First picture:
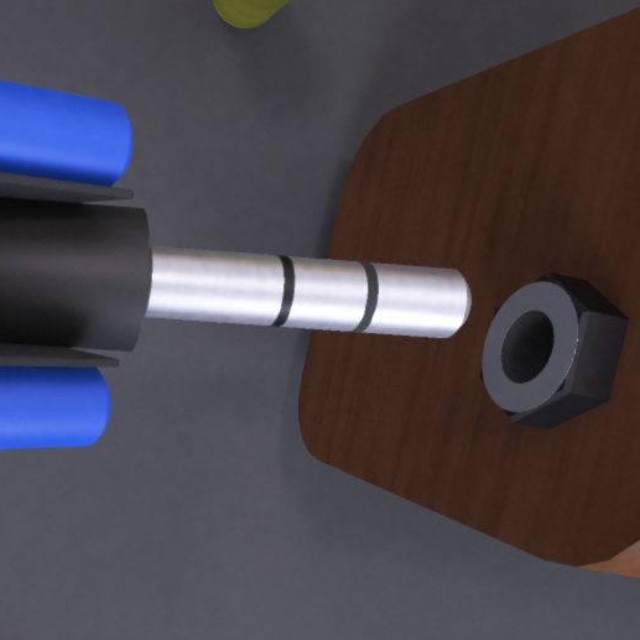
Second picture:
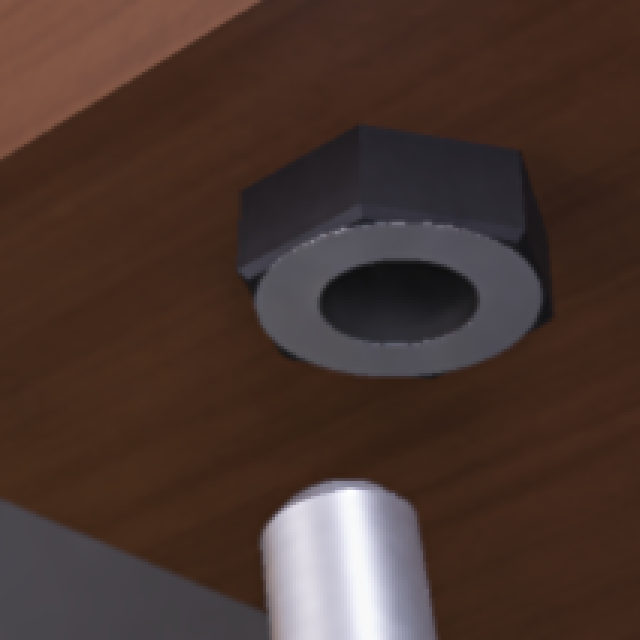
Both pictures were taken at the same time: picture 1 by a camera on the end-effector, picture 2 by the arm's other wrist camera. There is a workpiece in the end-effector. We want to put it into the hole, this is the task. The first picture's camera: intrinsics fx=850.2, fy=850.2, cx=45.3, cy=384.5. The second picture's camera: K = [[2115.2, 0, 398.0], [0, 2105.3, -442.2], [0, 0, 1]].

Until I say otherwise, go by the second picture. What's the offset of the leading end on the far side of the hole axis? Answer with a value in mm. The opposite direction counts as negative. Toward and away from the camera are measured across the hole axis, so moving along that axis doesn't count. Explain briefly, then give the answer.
The second picture: leading end at [336, 508], hole at [398, 302]
The first picture: leading end at [457, 304], hole at [526, 346]
Let g be the gap along the axis, d the offset away from the second picture's camera, and s the offset to the right in the second picture
s ≈ -2.8 mm
In the second picture it looks 7.9 mm out along the axis: 0.86 g + 0.5 d + 0.01 s = 7.9
In the first picture it looks -2.5 mm across the axis (down is positive): -0.62 d + 0.78 s = -2.5
Solving: g = 8.9 mm, d = 0.5 mm
Final answer: 0.5
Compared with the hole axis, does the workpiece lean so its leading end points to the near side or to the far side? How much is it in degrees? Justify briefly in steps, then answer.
If it were straight, the workpiece would be seen about 65° from end-on
It's seen about 63° from end-on
Its tail end leans 65 - 63 = 2° to the near side, so its leading end points to the far side
Final answer: far side, 2°
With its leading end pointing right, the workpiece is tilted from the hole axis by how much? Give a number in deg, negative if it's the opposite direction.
-7
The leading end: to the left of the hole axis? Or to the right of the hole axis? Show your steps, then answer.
Leading end at [336, 508], hole at [398, 302]
Gap along the axis ≈ 8.8 mm
Pushed straight in, it lands at [336, 310]
Its miss has a component of 62.6 px left
Scale that way ≈ 22.73 px/mm
Offset = 62.6 / 22.73 = 2.8 mm
Final answer: left
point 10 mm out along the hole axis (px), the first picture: [431, 327]
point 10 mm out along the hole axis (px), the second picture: [404, 528]
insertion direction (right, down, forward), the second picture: [-0.02, -0.65, 0.76]
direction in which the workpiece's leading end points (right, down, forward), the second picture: [-0.15, -0.61, 0.78]
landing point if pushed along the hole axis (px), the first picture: [543, 322]
